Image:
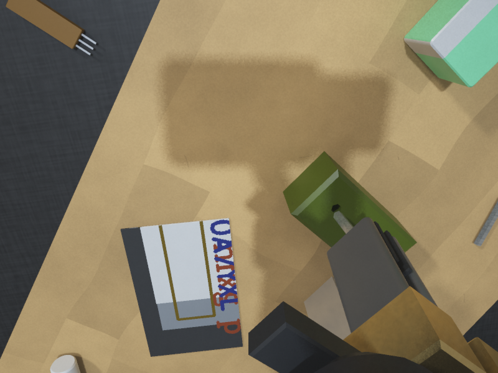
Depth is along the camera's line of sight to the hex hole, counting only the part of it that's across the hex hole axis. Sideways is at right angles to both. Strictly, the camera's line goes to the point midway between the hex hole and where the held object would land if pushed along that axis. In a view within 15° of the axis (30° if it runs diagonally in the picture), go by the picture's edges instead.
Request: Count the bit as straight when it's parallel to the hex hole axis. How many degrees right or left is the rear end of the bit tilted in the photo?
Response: 5° right.
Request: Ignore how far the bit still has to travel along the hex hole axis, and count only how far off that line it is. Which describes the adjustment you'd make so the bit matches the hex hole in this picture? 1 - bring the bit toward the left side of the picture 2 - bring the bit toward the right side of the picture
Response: 2
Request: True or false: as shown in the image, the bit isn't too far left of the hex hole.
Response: False
